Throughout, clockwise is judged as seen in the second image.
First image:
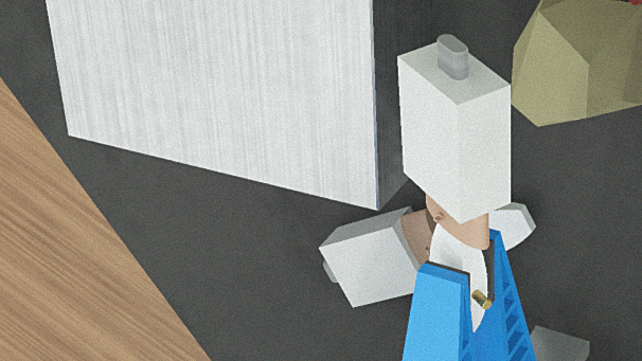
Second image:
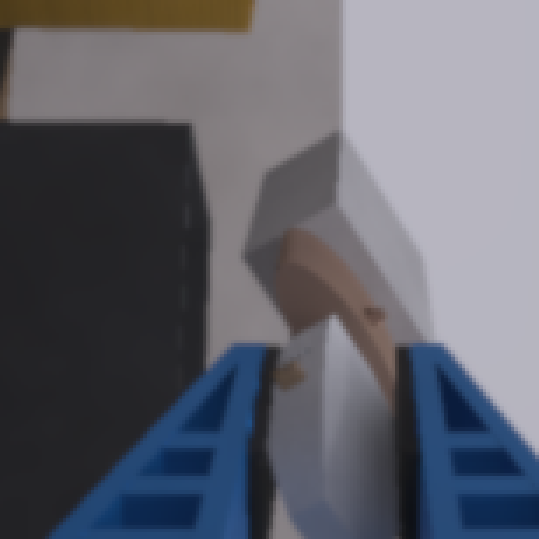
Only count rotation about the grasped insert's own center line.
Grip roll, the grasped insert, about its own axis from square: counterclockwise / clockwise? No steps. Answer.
Counterclockwise
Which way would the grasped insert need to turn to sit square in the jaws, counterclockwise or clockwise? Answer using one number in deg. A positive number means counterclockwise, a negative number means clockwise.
-31.1
